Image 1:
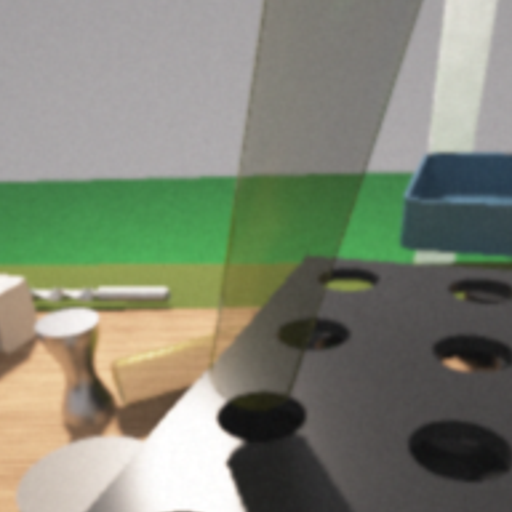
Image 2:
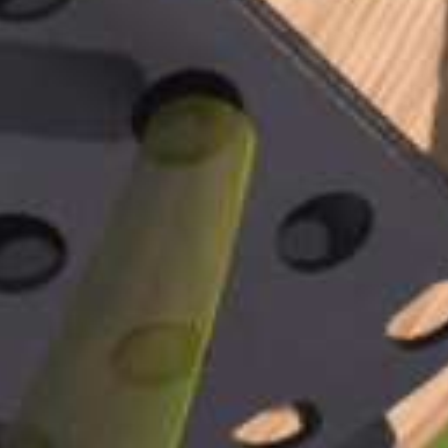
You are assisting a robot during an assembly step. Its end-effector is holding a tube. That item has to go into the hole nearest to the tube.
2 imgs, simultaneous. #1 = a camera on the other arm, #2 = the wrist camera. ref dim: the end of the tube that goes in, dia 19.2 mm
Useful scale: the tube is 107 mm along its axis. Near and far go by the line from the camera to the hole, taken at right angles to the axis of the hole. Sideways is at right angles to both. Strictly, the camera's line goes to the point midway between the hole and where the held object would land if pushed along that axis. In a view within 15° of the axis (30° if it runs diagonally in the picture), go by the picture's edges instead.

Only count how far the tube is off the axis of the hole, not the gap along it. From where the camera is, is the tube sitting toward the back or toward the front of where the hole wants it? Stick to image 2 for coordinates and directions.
front
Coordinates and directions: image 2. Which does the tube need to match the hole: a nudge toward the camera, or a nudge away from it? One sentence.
It needs a nudge away from the camera.
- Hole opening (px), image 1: x=261, y=415
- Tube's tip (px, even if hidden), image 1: x=251, y=378
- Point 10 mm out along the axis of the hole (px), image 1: x=259, y=378
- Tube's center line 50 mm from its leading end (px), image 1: x=303, y=161
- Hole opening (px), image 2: x=187, y=118
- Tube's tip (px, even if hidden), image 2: x=201, y=138
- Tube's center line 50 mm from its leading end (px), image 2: x=133, y=336
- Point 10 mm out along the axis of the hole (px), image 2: x=198, y=146
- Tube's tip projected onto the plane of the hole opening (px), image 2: x=190, y=110
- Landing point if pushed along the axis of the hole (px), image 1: x=253, y=416
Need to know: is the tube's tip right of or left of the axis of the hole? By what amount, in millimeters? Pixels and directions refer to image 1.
Left, 1.8 mm
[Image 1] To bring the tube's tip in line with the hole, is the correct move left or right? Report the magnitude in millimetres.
Right, 1.8 mm
